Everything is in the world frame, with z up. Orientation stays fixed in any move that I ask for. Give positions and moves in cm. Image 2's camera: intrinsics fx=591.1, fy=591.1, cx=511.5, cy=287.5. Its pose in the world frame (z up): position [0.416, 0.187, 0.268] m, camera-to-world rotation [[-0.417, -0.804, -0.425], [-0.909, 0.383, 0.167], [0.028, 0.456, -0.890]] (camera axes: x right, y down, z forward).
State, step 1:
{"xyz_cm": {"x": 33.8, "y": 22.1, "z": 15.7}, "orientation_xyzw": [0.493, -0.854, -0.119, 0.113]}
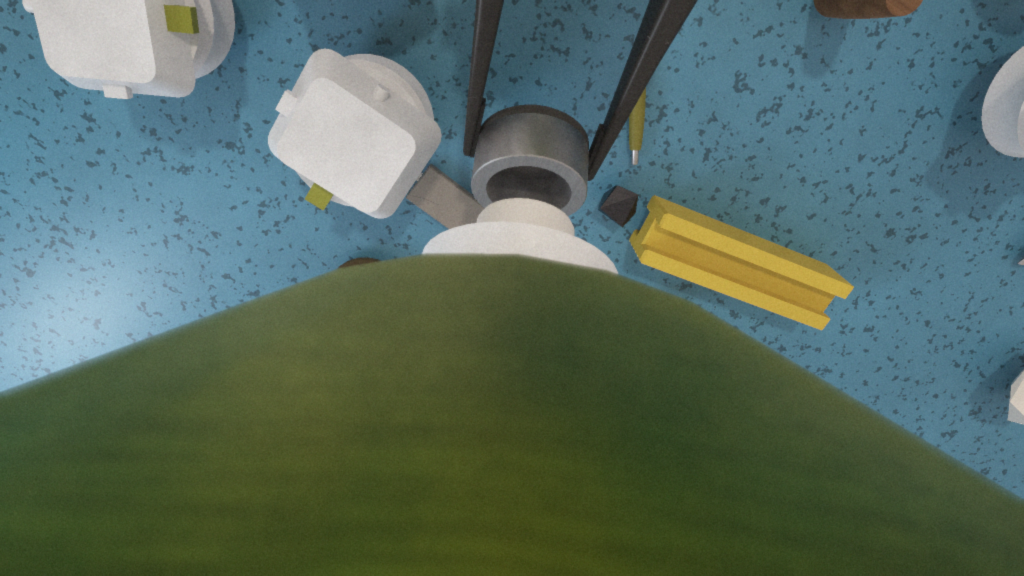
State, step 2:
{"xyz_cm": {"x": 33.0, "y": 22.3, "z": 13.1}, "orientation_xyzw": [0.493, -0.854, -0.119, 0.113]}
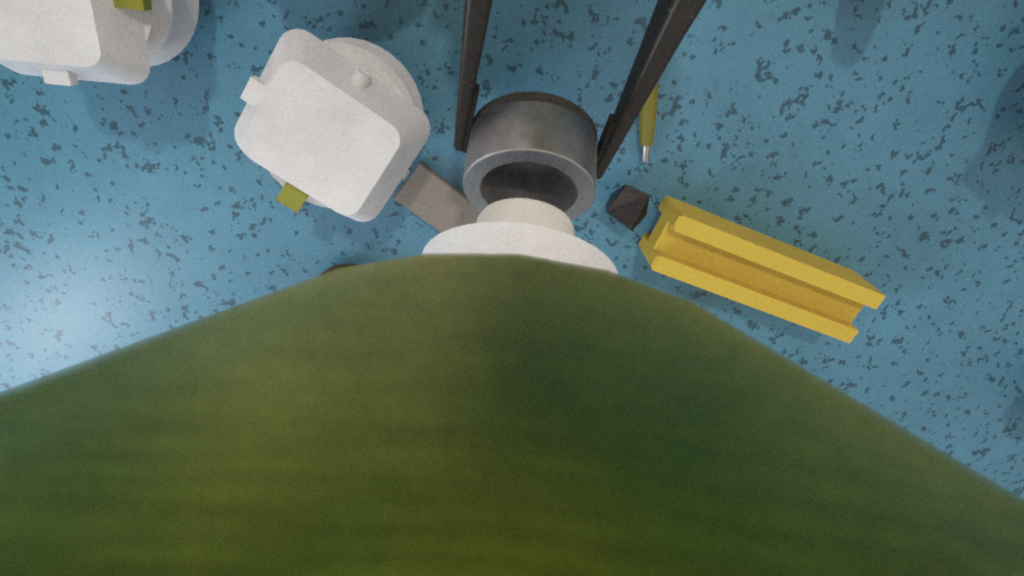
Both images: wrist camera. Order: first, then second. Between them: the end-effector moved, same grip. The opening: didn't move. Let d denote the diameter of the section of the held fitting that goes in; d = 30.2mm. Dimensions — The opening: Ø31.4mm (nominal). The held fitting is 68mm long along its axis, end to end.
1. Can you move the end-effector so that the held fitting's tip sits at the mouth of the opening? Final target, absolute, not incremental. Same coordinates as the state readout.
{"x": 33.5, "y": 21.9, "z": 11.9}
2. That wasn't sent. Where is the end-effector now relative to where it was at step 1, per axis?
{"x": -0.8, "y": 0.2, "z": -2.6}
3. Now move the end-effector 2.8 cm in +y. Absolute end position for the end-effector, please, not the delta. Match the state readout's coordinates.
{"x": 33.0, "y": 25.1, "z": 13.1}
